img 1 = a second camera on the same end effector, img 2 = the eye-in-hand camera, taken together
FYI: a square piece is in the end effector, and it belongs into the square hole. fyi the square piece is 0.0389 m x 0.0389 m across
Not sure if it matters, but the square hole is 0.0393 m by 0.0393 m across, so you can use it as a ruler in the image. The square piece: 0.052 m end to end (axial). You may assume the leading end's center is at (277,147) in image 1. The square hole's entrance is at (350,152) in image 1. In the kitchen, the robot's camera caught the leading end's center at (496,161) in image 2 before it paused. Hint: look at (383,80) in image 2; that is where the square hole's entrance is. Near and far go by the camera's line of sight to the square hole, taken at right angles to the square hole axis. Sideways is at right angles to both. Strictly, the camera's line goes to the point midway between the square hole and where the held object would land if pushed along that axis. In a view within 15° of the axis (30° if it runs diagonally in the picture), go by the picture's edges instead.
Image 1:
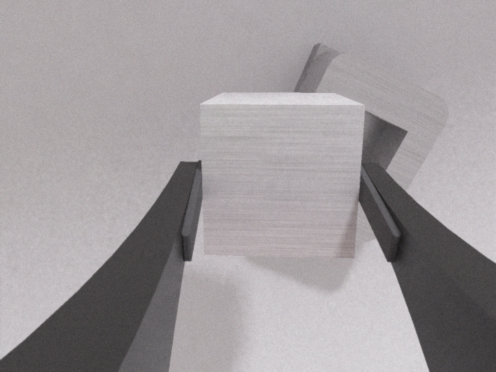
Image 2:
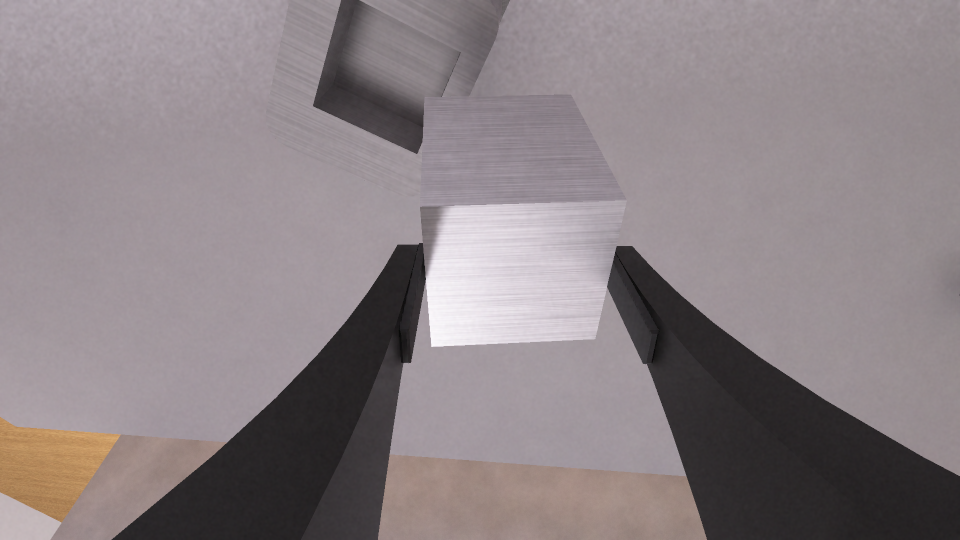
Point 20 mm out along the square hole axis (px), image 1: (366,164)
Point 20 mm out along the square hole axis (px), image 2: (368,101)
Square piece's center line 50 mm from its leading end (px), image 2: (517,275)
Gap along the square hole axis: 34.7 mm
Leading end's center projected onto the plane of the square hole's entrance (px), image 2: (501,117)
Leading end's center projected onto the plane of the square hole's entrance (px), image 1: (265,129)
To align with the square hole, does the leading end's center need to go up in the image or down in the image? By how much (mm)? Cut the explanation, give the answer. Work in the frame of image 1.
Down, 11.5 mm
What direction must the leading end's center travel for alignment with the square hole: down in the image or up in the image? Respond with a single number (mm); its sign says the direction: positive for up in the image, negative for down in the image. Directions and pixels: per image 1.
-11.5
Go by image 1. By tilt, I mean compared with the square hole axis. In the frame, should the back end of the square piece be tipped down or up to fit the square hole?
down
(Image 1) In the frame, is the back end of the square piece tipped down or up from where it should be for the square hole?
up
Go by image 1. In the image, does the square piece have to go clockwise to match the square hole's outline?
Yes.
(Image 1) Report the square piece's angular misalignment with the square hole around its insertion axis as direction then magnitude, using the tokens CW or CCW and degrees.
CCW 25
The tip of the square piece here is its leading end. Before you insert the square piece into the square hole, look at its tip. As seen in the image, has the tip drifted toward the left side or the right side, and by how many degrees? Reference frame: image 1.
The right side, 8 degrees
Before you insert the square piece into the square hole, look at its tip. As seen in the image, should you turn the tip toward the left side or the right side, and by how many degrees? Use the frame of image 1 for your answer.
The left side, 8 degrees
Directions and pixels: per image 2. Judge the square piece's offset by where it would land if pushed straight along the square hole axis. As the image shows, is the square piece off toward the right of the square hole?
Yes
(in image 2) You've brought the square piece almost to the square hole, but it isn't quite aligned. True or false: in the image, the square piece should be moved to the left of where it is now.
True
